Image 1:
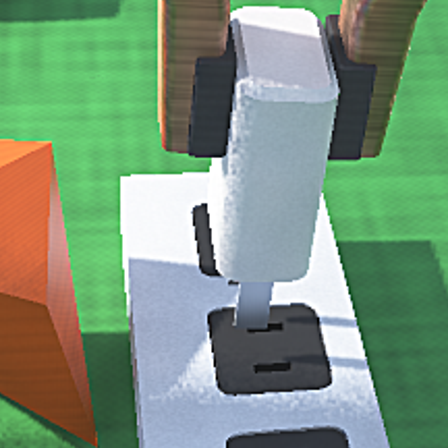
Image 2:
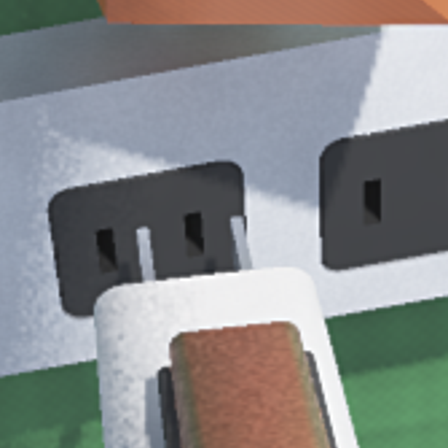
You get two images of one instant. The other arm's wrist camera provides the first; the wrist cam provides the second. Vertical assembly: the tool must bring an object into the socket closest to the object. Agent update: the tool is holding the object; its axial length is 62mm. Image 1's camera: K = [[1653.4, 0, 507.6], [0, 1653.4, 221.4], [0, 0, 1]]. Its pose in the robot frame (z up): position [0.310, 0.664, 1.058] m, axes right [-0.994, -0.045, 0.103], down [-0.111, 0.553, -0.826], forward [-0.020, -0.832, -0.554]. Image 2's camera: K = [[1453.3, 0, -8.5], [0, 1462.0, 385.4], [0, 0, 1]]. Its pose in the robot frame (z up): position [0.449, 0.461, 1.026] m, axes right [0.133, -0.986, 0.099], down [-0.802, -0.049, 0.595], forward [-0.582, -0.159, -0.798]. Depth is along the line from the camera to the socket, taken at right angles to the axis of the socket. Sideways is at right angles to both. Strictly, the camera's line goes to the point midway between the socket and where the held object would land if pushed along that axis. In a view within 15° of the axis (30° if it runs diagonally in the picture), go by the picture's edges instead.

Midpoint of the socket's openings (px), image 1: (269,347)
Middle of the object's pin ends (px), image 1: (246,305)
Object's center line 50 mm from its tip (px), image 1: (275,101)
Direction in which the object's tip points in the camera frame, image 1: [-0.20, 0.76, 0.62]
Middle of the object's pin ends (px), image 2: (190,240)
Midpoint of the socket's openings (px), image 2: (150,242)
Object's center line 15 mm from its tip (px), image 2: (201,309)
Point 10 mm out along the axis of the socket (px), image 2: (163,280)
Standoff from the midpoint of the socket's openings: 7.4 mm
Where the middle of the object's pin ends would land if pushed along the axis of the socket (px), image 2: (179,213)
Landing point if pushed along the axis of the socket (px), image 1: (246,334)
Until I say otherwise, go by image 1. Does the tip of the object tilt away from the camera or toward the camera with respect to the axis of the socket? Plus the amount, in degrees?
Away, 6°
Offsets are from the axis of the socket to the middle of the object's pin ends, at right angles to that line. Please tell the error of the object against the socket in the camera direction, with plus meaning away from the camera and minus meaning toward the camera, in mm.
+3.9 mm
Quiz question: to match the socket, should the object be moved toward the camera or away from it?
Toward it
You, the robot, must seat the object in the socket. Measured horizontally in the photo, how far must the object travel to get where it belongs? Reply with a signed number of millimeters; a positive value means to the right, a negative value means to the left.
+4.6 mm
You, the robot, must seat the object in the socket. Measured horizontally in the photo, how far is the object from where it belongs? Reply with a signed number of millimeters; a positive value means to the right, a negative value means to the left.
-4.6 mm
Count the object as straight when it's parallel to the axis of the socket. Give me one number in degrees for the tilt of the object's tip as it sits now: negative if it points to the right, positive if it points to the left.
+5°
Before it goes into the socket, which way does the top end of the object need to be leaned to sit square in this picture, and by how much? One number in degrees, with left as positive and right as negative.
5°
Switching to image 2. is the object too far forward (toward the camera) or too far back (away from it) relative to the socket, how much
too far forward, 2.9 mm
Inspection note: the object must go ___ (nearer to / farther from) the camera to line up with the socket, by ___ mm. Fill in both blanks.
Farther from, 2.9 mm
